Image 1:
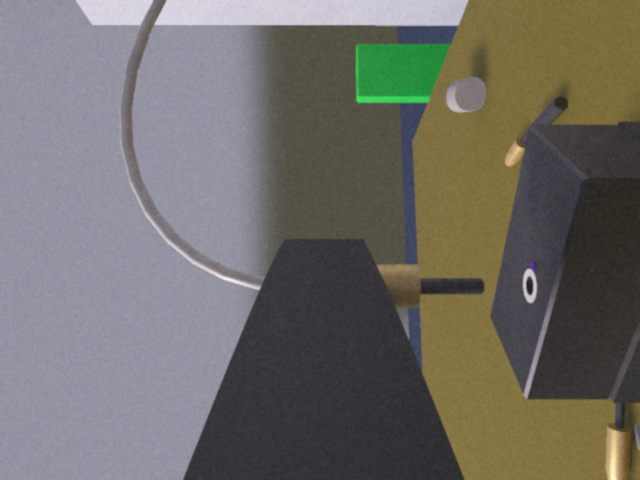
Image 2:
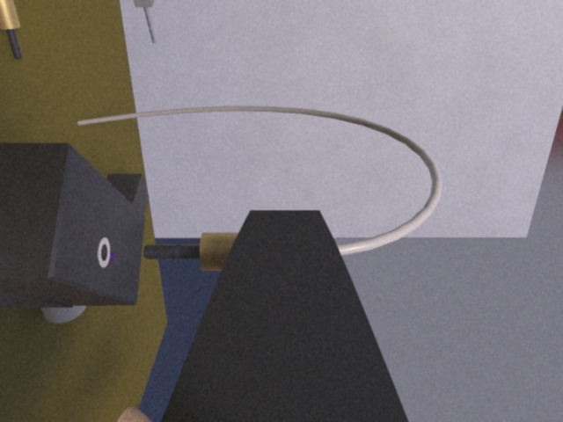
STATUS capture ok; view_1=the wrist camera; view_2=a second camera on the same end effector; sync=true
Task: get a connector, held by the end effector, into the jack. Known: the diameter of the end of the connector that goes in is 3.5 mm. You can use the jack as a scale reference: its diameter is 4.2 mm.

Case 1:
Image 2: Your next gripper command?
It's lined up and straight, so guide it straight in.
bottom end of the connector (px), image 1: [482, 286]
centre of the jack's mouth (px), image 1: [529, 285]
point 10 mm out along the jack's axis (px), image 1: [482, 285]
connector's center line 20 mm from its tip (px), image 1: [388, 286]
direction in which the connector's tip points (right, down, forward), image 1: [1.00, 0.00, 0.00]
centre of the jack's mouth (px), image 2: [104, 252]
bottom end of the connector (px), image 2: [144, 251]
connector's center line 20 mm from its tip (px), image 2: [227, 251]
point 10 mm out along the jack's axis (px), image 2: [145, 252]
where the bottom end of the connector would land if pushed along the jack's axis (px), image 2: [103, 251]
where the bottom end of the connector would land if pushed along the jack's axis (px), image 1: [529, 286]
